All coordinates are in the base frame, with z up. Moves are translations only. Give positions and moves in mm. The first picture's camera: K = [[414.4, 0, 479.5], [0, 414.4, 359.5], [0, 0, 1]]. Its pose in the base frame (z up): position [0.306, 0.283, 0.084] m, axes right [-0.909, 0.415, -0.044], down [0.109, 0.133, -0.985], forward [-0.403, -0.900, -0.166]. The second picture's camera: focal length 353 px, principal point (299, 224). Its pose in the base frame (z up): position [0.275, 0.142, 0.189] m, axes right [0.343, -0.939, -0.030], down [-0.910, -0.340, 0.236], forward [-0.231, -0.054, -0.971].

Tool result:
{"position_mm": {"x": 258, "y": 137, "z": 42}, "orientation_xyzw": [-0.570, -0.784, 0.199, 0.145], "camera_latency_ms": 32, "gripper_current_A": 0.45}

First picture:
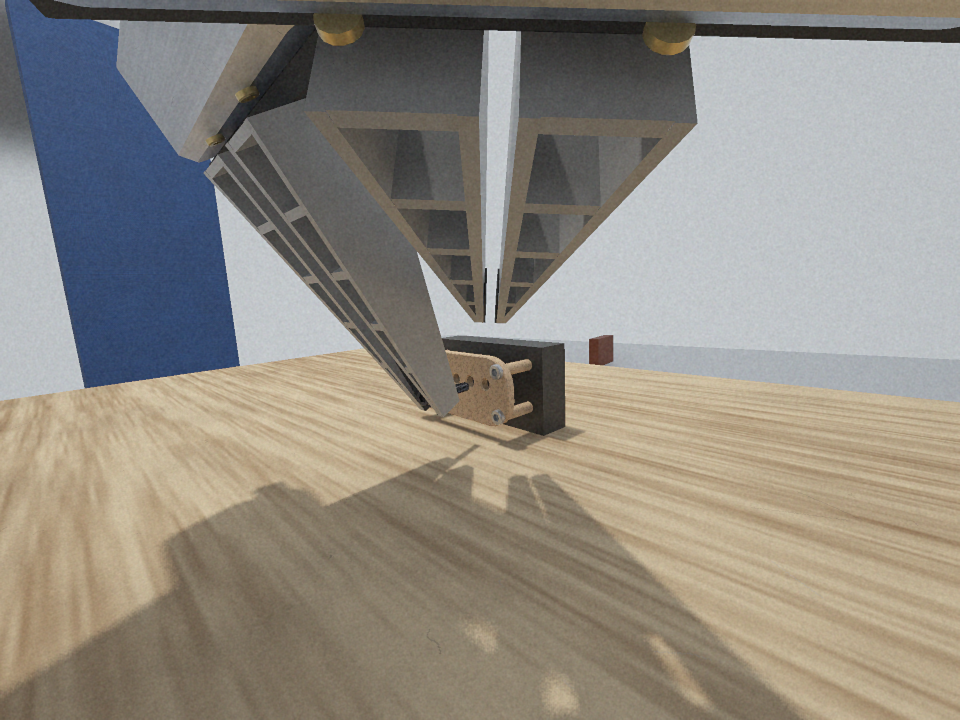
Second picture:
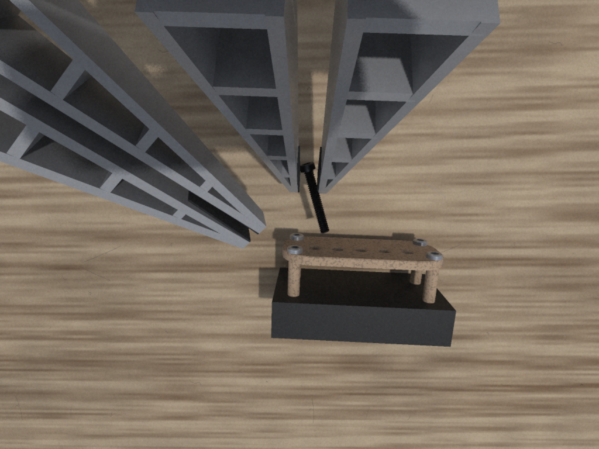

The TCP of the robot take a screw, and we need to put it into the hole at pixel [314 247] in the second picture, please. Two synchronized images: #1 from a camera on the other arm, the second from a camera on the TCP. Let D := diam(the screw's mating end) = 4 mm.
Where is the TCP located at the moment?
{"x": 258, "y": 137, "z": 42}

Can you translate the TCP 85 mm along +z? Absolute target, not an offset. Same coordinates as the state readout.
{"x": 258, "y": 137, "z": 127}

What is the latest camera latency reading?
32 ms
